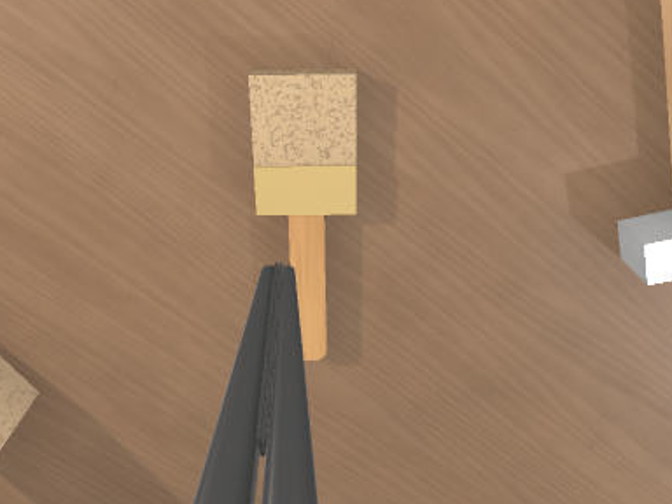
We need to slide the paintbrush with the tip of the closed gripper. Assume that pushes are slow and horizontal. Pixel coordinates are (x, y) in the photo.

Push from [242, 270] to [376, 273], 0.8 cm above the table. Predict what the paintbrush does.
It slides, and turns counterclockwise by about 35° (seen from above).

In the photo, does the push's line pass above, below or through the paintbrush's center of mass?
Below it

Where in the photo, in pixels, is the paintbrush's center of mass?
[306, 197]

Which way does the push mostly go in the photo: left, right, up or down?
right
